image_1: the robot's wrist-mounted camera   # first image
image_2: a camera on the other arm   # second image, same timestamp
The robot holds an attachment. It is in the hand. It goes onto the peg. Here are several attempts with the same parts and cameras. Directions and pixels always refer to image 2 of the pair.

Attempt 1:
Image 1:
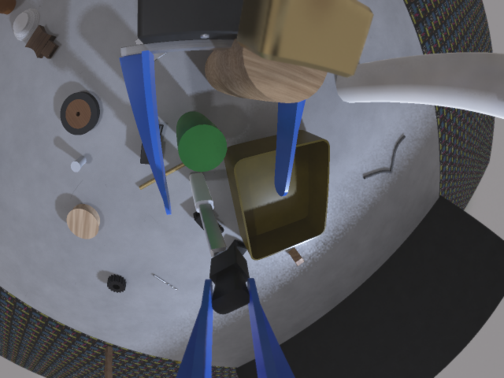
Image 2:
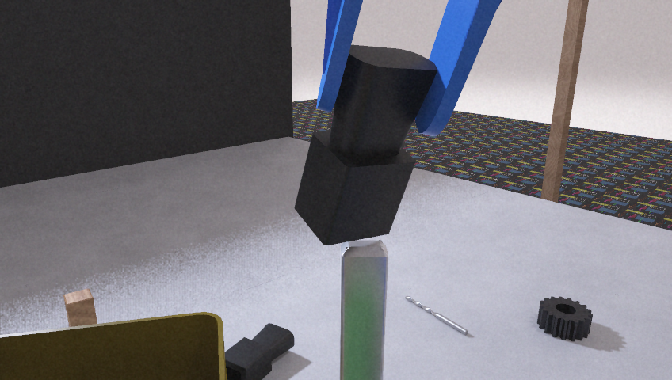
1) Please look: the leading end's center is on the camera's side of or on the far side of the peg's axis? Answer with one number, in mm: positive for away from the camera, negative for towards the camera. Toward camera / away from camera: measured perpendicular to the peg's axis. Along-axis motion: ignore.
3
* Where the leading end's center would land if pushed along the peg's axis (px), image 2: (341, 238)

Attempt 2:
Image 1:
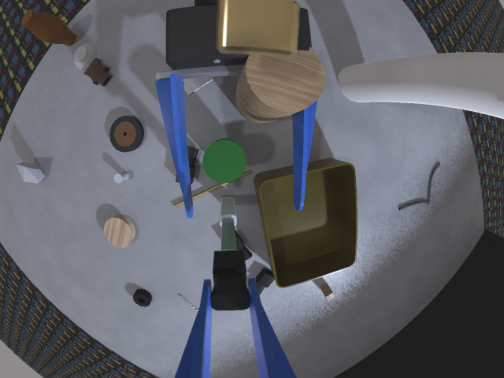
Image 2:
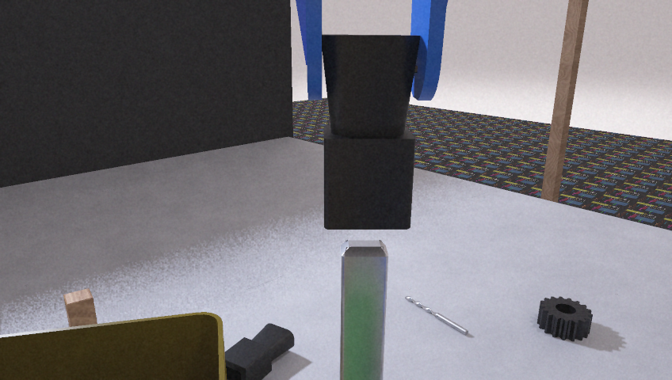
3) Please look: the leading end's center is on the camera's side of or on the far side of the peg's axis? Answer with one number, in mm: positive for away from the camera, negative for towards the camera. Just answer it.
0
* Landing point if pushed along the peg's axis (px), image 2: (364, 243)

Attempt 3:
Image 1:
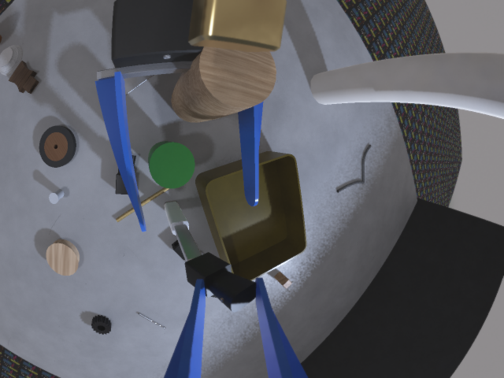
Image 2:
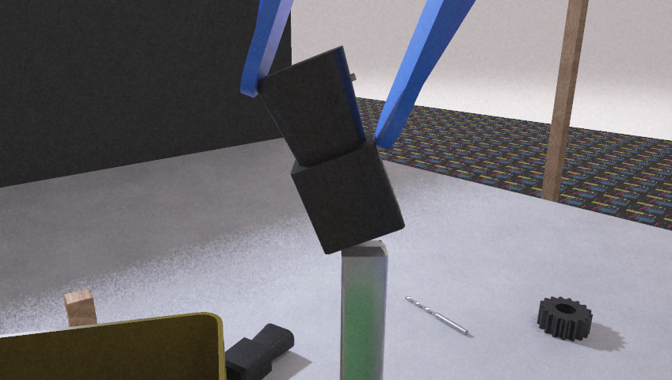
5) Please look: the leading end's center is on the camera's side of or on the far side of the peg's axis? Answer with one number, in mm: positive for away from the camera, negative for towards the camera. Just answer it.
0
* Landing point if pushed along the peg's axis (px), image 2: (363, 243)
